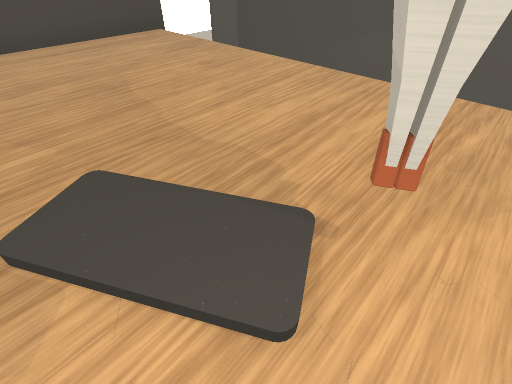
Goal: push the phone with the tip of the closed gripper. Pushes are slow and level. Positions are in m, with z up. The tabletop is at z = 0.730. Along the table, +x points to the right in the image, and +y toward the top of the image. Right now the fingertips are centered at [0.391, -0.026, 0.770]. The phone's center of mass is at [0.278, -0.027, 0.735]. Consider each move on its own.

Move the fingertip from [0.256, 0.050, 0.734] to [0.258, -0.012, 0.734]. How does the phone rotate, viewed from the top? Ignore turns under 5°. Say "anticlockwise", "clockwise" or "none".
anticlockwise

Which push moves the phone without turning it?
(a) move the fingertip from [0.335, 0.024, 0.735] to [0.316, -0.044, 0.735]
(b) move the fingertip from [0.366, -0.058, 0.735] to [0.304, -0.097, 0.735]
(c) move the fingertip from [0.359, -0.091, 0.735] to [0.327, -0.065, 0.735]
(c)

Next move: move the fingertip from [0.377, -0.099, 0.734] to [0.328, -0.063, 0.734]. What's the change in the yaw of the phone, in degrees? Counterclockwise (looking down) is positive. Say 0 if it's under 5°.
0

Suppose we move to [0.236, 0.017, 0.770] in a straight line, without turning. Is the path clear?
Yes

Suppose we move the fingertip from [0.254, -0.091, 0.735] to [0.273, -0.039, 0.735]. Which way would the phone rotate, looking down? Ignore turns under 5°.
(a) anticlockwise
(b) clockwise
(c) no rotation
c

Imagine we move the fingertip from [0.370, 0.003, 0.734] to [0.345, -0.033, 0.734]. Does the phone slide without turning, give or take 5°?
No

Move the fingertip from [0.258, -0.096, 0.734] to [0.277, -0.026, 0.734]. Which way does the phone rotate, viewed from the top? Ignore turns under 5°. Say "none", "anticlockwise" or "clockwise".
none

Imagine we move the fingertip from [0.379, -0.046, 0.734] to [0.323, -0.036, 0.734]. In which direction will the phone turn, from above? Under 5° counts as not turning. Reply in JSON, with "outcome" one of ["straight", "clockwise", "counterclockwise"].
{"outcome": "straight"}

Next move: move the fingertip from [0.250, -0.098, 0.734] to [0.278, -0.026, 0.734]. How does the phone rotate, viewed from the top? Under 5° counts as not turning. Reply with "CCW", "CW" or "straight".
straight

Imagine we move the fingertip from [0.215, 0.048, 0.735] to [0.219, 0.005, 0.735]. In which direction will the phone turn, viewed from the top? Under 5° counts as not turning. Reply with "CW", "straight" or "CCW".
CCW

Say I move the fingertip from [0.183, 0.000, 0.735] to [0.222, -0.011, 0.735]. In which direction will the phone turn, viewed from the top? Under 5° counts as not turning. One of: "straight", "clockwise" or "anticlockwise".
straight
